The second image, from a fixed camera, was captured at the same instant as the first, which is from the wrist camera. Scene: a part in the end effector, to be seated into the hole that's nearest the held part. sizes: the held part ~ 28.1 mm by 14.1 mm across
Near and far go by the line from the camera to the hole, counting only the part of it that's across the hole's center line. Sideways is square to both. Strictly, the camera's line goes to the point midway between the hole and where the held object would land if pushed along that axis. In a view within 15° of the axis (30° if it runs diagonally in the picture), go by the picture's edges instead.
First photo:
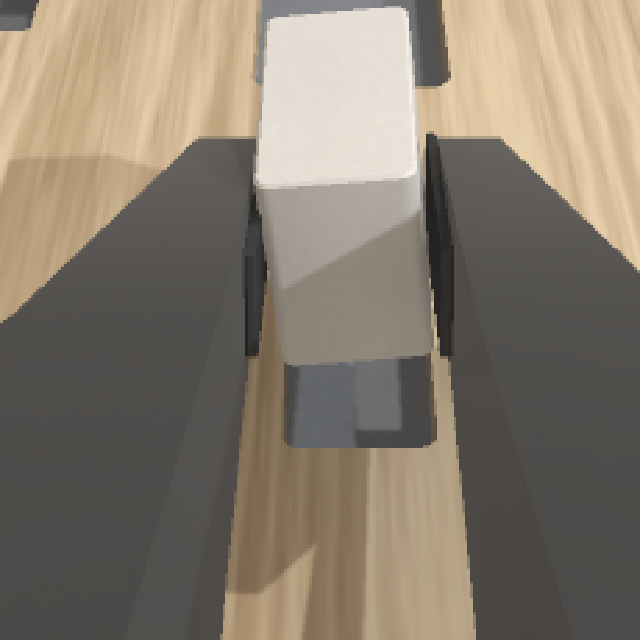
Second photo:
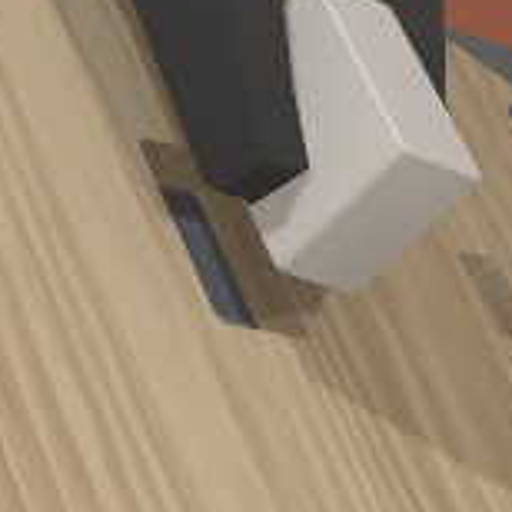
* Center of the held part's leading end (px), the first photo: (357, 264)
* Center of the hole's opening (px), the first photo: (357, 343)
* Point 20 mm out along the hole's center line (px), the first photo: (358, 185)
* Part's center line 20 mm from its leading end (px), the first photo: (336, 97)
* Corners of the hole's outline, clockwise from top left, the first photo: (287, 254), (423, 253), (438, 447), (281, 448)
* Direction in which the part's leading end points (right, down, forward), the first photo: [0.10, 0.83, 0.55]
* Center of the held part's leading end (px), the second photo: (273, 193)
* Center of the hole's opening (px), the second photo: (223, 236)
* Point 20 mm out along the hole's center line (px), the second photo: (325, 122)
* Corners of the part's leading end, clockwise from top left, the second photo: (190, 90), (272, 122), (358, 299), (275, 271)
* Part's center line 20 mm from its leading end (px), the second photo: (391, 79)
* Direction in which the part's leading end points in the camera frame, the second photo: [-0.65, 0.65, 0.40]
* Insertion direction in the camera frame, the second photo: [-0.58, 0.67, 0.47]
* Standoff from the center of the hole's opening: 9.2 mm
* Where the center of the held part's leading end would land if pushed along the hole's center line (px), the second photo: (227, 245)
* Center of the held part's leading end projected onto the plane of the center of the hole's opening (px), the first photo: (357, 334)
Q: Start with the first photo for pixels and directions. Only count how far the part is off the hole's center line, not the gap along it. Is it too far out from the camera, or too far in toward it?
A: Too far out from the camera, 1.3 mm.
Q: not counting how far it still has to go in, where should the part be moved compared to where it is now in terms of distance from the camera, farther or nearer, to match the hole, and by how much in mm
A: nearer, 1.3 mm
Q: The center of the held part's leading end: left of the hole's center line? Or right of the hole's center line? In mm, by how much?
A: 0.0 mm
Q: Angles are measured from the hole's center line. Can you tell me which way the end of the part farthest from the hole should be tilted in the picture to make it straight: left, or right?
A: Right
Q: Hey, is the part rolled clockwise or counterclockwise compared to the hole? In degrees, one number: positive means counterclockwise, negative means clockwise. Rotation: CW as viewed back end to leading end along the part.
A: -1
